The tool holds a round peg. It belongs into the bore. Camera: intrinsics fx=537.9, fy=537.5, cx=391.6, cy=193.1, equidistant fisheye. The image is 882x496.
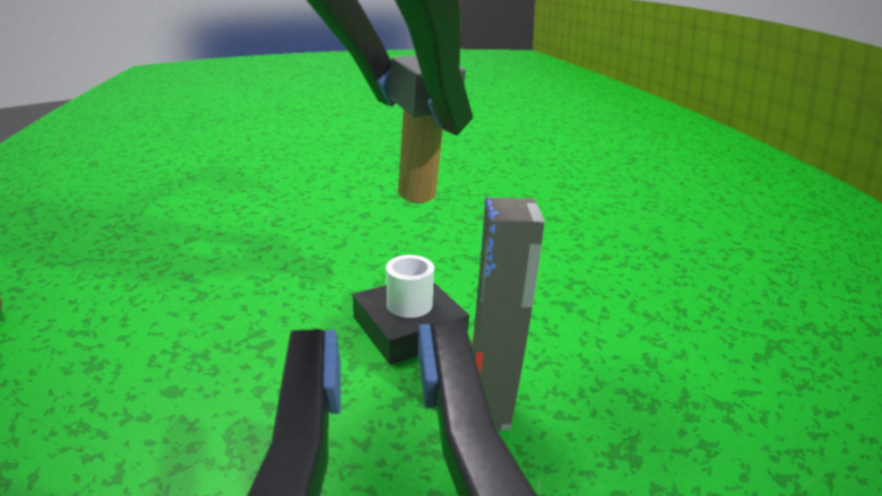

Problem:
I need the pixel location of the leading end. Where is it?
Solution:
(416, 195)
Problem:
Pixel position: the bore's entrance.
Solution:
(410, 266)
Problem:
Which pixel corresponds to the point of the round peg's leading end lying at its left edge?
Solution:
(401, 194)
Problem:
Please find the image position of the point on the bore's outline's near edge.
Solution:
(409, 276)
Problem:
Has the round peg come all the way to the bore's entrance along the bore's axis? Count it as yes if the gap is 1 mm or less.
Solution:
no
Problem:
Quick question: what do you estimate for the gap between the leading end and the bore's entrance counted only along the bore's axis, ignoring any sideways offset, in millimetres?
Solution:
38.1
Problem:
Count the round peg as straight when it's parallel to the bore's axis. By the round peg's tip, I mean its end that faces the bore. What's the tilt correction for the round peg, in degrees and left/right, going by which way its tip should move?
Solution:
3° right
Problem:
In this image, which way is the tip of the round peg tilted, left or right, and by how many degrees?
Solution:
Left, 3 degrees
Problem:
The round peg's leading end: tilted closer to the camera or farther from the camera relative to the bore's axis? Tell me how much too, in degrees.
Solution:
8° farther
